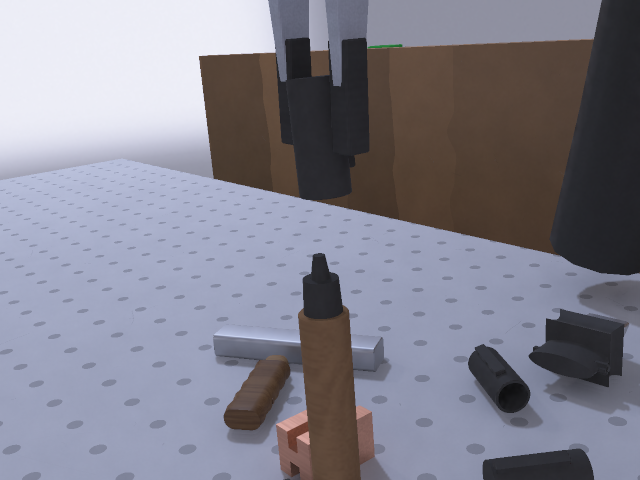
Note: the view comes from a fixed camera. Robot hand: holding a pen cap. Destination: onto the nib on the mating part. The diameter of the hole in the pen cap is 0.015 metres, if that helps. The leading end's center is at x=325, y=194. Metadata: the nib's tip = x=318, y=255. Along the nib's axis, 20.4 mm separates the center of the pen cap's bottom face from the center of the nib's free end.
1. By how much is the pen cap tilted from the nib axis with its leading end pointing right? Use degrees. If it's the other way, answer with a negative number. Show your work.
Leading end at x=325, y=194
30 mm back along its center line: x=315, y=104
If it were straight, that would be at x=319, y=104
The difference has a component of 3.1 px left
At about 3.06 px/mm, that's 3.1 / 3.06 = 1.0 mm
Its tail end leans asin(1.0 / 30) = 2° that way, so its leading end points right
Answer: 2
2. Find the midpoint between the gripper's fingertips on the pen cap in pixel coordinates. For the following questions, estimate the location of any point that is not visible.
x=323, y=147
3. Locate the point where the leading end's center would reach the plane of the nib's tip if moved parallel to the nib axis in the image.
x=330, y=251
